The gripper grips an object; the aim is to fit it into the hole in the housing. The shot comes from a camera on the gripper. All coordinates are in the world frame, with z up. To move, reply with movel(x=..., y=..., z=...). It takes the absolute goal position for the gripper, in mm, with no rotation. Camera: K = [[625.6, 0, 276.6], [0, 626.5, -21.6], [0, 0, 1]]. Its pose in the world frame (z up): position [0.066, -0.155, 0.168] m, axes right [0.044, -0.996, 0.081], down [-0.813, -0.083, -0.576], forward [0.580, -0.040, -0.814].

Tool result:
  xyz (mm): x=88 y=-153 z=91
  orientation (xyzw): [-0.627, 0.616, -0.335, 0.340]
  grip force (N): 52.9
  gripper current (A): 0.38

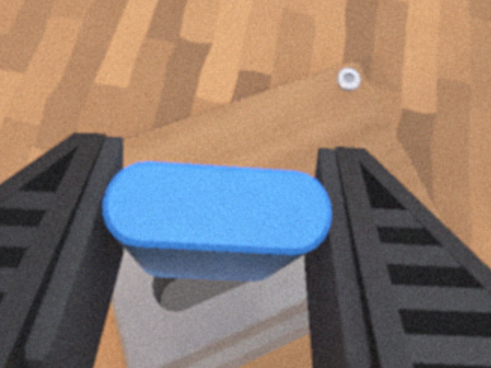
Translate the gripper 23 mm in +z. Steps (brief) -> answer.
Now at x=88 y=-153 z=91
Move by x=0 y=0 z=23
x: 88 + 0 = 88
y: -153 + 0 = -153
z: 91 + 23 = 114
Final answer: movel(x=88, y=-153, z=114)
